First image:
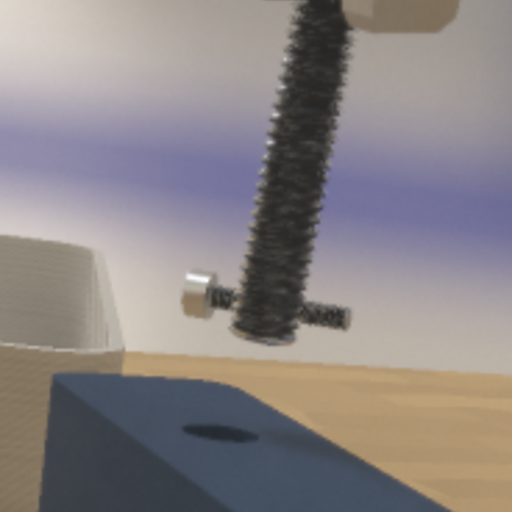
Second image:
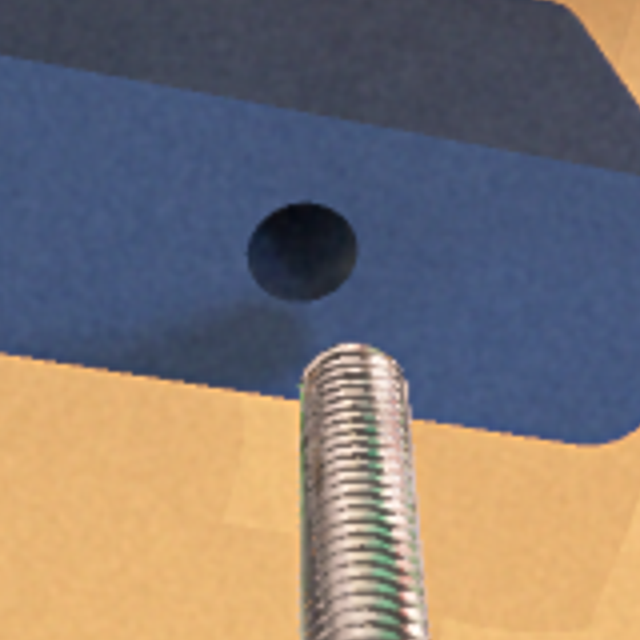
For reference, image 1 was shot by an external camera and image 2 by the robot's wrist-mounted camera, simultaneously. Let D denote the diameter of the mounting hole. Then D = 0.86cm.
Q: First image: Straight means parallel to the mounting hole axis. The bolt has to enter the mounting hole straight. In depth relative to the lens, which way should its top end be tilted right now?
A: Away from the lens
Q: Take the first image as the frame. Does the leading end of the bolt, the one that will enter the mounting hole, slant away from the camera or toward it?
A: away
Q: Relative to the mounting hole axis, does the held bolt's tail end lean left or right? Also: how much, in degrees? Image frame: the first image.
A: Right, 4 degrees
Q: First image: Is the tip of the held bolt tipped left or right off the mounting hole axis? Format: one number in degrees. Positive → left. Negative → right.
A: +4
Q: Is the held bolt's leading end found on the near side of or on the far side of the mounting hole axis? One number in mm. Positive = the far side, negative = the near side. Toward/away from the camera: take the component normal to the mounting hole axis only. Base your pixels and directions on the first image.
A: +6
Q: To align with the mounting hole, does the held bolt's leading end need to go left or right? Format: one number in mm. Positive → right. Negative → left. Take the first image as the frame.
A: -3
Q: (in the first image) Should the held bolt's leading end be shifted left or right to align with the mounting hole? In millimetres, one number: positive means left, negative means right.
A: +3
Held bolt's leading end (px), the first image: (261, 336)
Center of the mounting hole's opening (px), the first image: (220, 433)
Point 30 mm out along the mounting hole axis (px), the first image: (254, 160)
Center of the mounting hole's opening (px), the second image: (302, 253)
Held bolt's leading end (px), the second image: (353, 387)
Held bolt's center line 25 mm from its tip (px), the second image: (362, 592)
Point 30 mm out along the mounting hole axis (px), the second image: (356, 466)
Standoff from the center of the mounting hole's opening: 10 mm
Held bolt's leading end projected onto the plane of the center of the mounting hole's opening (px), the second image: (334, 318)
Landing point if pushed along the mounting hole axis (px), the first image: (250, 427)
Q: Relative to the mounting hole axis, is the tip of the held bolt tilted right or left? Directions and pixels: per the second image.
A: Right
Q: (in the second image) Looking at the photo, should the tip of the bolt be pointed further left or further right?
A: It should be pointed further left.
